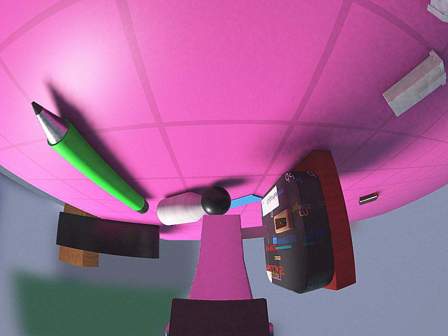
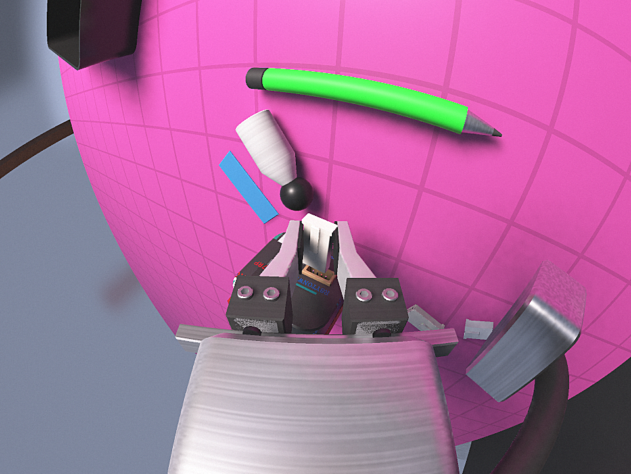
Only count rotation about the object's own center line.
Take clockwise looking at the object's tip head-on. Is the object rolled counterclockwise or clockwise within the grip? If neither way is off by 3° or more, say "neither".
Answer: counterclockwise
